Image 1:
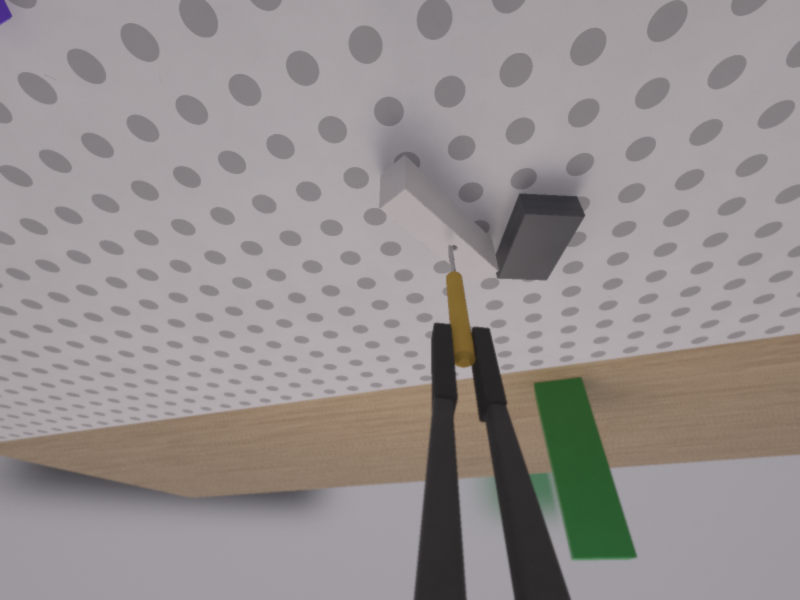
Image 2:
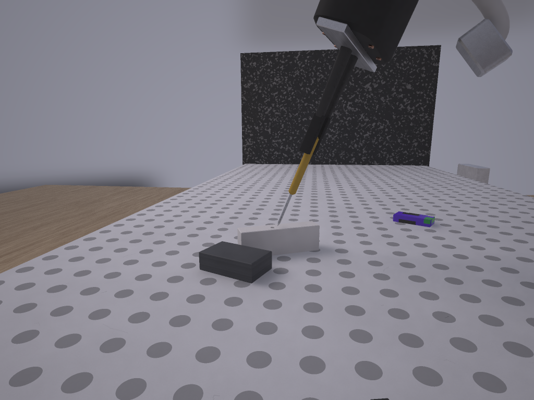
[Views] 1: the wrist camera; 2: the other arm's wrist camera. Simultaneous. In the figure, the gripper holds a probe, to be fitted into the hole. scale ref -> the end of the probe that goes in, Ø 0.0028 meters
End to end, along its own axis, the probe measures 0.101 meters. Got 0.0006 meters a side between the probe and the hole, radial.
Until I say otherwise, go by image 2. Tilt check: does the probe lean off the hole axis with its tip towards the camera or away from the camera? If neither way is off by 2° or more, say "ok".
Away

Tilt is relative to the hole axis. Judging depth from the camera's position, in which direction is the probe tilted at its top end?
Toward the camera's position

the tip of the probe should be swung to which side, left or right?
right

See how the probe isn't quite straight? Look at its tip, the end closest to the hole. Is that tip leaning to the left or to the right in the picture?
Left

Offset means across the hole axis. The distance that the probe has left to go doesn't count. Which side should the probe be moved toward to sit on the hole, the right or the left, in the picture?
left
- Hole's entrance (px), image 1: (454, 248)
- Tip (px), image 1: (449, 244)
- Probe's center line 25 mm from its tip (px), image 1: (452, 264)
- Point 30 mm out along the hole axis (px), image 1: (458, 288)
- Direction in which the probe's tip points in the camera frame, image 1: [0.06, -0.53, 0.85]
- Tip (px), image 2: (277, 225)
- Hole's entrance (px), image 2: (272, 227)
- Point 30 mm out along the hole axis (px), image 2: (272, 199)
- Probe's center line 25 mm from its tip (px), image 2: (286, 205)
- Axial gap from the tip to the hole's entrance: 1.4 mm
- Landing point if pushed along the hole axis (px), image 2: (277, 227)
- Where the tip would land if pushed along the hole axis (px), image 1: (449, 242)
